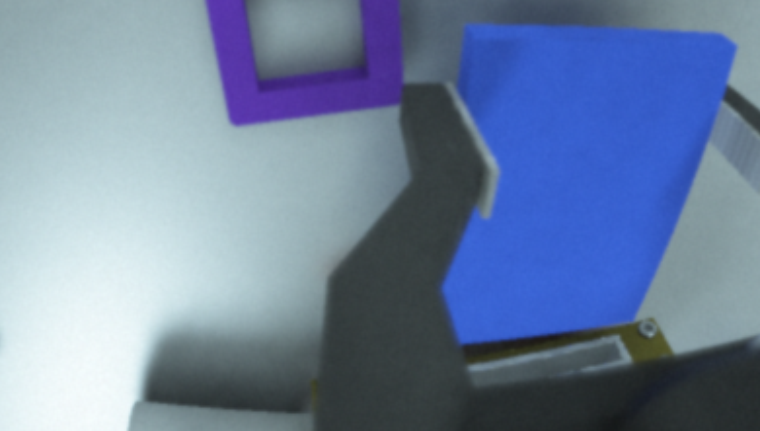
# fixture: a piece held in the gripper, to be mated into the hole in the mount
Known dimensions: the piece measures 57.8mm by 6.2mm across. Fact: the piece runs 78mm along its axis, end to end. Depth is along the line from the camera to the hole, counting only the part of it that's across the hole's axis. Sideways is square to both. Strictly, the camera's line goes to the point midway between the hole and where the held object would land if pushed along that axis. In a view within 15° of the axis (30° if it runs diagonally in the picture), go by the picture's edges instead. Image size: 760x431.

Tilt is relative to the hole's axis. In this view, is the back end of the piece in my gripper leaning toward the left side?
No
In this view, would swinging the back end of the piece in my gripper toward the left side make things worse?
No
